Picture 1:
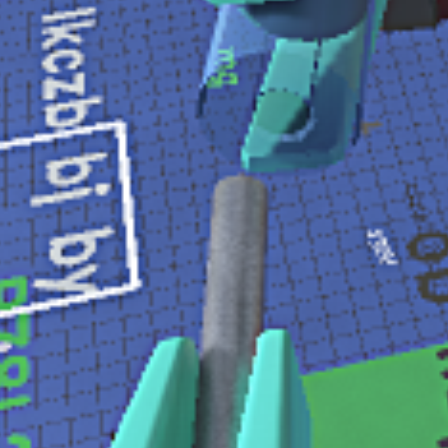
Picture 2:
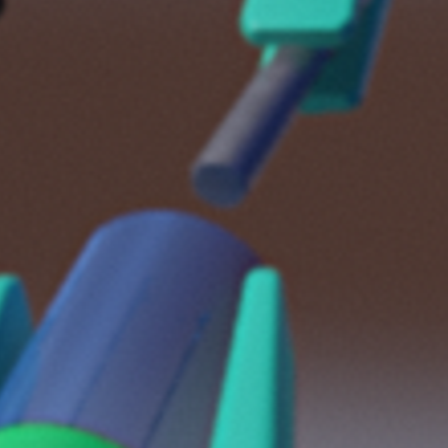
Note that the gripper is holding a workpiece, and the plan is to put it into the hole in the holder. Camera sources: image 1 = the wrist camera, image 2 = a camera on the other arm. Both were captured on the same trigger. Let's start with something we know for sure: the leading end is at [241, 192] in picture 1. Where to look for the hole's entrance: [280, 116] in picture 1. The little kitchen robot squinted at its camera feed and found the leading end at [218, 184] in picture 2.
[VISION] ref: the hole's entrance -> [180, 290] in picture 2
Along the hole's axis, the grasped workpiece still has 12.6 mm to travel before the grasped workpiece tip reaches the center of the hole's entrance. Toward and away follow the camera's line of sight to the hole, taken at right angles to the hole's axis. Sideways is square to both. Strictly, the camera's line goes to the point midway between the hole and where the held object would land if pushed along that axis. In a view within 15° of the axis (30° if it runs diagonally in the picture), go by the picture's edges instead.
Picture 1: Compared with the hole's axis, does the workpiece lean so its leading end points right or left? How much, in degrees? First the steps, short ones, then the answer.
Leading end at [241, 192]
30 mm back along its center line: [227, 417]
If it were straight, that would be at [199, 412]
The difference has a component of 28.3 px right
At about 11.08 px/mm, that's 28.3 / 11.08 = 2.6 mm
Its back end leans asin(2.6 / 30) = 5° that way, so its leading end points left
So: left, 5°

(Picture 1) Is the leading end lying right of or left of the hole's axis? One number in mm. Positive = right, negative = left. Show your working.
Leading end at [241, 192], hole at [280, 116]
Gap along the axis ≈ 12.6 mm
Pushed straight in, it lands at [256, 118]
Its miss has a component of 23.5 px left
Scale that way ≈ 9.0 px/mm
Offset = 23.5 / 9.0 = 2.6 mm
So: -2.6

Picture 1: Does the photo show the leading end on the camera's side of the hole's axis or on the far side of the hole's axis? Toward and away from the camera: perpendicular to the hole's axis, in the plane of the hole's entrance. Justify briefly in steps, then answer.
Picture 1: leading end at [241, 192], hole at [280, 116]
Picture 2: leading end at [218, 184], hole at [180, 290]
Let g be the gap along the axis, d the offset away from picture 1's camera, and s the offset to the right in picture 1
s ≈ -2.6 mm
In picture 1 it looks 8.8 mm out along the axis: 0.65 g + 0.76 d + 0.01 s = 8.8
In picture 2 it looks -1.3 mm across the axis (right is positive): 0.67 d + 0.74 s = -1.3
Solving: g = 12.5 mm, d = 0.9 mm
So: far side
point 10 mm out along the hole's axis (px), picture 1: [270, 175]
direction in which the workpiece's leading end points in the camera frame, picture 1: [-0.13, -0.65, 0.75]
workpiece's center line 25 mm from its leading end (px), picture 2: [298, 63]
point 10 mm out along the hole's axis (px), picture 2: [214, 222]
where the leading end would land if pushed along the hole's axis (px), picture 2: [175, 267]

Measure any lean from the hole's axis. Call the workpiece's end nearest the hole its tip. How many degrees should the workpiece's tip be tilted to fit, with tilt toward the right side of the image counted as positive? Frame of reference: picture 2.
4°

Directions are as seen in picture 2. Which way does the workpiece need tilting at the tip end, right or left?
Right

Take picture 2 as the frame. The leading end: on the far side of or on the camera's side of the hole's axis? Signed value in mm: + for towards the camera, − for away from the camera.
2.4

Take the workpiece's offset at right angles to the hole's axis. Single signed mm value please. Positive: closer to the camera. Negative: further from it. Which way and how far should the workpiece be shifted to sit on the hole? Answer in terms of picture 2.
-2.4
